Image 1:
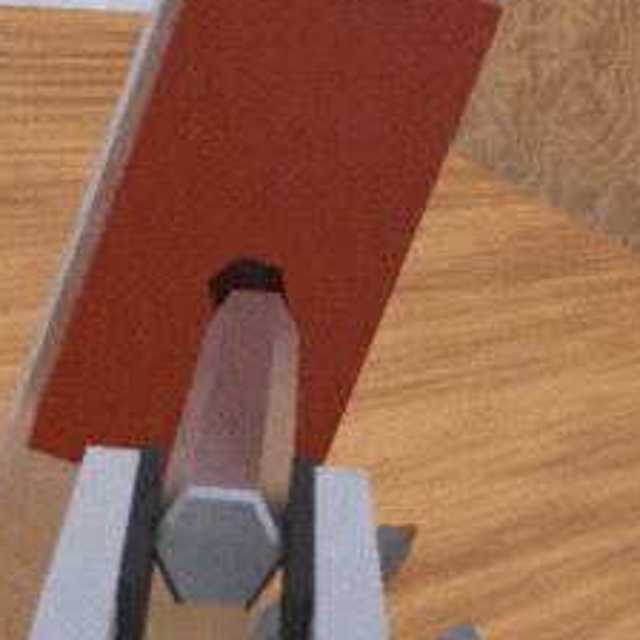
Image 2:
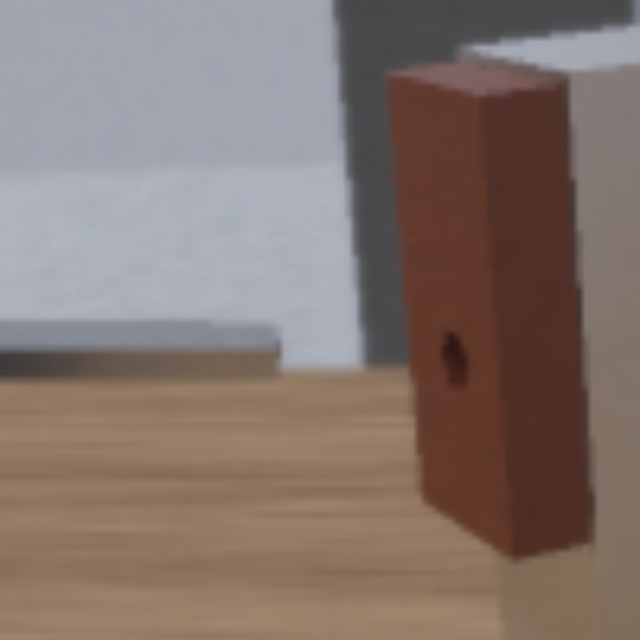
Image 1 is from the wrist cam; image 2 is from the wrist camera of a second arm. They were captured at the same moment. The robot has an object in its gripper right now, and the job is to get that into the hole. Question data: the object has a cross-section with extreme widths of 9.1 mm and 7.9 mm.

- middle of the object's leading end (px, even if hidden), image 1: (253, 329)
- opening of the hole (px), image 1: (248, 295)
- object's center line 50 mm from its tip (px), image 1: (233, 452)
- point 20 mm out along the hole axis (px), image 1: (246, 363)
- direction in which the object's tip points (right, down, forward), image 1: [0.04, -0.06, 1.00]
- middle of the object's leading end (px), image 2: (274, 351)
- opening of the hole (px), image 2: (455, 362)
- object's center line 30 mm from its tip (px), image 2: (62, 350)
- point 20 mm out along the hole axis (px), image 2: (325, 387)
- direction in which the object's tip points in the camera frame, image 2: [0.91, -0.01, 0.41]
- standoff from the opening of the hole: 26.6 mm
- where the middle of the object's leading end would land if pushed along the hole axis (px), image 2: (448, 319)
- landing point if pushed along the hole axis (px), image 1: (254, 242)

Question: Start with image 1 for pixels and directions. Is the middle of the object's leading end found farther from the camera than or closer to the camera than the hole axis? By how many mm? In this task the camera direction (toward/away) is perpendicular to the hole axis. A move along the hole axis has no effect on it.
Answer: closer, 6.3 mm

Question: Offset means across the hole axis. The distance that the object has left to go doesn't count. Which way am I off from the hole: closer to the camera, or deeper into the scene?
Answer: Closer to the camera.

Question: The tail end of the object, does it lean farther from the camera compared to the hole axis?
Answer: no

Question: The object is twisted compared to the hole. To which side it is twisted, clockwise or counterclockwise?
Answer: Counterclockwise

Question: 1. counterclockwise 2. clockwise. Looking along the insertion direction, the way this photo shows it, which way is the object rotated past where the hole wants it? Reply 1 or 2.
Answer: 1

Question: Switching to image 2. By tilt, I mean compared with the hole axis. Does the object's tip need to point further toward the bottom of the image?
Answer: No
